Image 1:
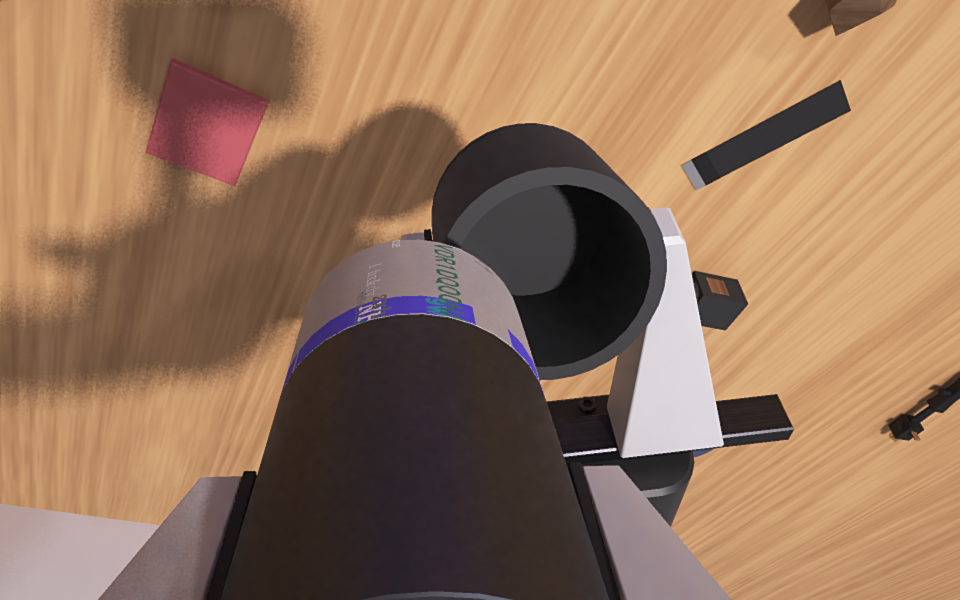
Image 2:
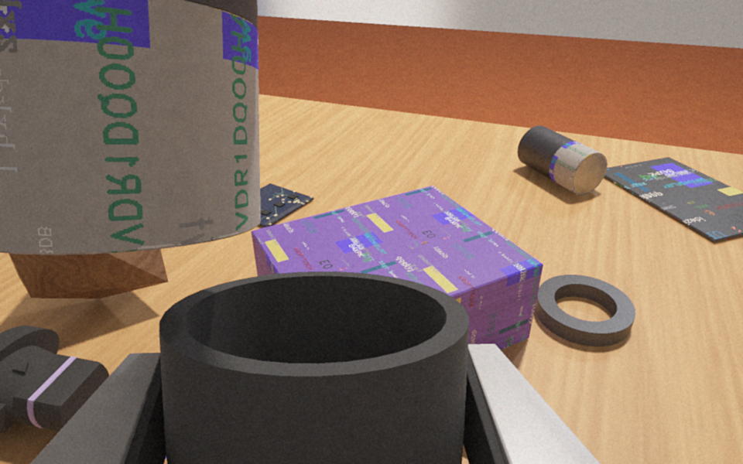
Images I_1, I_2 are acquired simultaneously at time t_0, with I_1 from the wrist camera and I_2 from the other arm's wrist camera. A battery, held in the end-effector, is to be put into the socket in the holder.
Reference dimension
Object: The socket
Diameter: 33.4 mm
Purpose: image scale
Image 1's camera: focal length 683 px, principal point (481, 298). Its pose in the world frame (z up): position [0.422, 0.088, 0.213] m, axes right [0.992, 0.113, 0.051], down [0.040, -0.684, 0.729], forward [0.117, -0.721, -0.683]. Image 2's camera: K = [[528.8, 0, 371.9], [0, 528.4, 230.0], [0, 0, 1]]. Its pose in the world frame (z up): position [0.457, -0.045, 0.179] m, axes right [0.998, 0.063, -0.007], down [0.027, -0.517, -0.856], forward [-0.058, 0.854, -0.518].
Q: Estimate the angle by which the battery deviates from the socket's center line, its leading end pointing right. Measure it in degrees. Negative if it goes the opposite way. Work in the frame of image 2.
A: 0
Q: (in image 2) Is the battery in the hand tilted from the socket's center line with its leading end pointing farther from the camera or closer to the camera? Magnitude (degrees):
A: 0 degrees
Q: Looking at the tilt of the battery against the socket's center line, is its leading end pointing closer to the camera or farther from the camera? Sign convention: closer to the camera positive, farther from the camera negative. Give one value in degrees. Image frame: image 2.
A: 0
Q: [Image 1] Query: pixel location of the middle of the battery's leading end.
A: (412, 340)
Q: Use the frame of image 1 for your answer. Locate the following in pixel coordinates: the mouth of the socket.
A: (552, 281)
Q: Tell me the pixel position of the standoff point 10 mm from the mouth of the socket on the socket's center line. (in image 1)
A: (564, 308)
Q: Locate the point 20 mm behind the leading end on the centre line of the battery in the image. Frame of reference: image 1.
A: (414, 419)
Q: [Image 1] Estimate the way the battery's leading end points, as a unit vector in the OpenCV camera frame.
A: [-0.10, -0.44, 0.89]
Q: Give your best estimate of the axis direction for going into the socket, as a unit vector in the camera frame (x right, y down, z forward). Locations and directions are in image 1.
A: [-0.09, -0.44, 0.89]
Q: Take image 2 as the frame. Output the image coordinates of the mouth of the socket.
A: (318, 309)
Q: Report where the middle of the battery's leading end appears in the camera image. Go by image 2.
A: (119, 225)
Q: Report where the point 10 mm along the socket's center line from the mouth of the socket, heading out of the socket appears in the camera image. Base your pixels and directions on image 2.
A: (318, 234)
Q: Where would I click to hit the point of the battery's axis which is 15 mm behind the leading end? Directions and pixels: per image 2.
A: (111, 96)
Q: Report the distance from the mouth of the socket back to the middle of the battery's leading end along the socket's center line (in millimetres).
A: 11.5
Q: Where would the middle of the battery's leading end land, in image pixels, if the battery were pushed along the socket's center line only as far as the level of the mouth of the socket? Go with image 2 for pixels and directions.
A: (126, 317)
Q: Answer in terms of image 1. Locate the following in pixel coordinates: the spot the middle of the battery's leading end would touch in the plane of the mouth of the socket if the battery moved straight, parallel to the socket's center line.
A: (413, 306)
